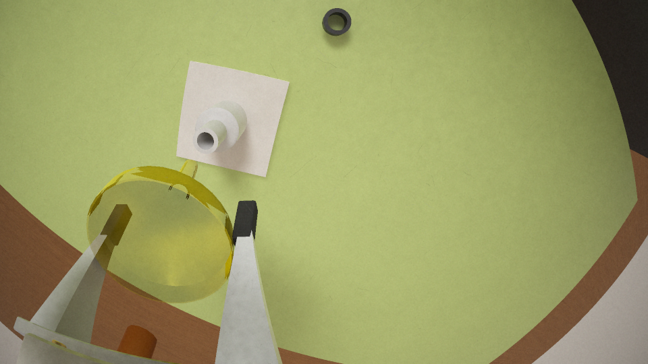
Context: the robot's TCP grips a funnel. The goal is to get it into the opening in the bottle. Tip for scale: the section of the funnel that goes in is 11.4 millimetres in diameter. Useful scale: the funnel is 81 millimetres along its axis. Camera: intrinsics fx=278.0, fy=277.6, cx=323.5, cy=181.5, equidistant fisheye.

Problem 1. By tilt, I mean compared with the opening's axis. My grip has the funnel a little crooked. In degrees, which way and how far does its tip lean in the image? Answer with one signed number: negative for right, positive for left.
9°
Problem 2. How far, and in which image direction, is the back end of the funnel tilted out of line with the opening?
9° to the right
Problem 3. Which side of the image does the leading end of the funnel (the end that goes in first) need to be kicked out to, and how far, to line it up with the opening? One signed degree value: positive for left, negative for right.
-9°
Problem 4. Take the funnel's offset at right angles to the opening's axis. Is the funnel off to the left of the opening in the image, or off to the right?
It's off to the left.
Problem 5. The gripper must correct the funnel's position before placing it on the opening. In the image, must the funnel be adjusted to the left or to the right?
To the right
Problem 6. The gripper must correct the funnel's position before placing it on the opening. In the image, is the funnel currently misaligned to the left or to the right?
To the left
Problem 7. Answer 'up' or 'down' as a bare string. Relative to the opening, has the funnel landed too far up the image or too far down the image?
down
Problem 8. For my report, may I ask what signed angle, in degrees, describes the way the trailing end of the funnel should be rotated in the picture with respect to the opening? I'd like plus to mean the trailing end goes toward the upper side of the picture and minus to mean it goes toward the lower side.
+2°
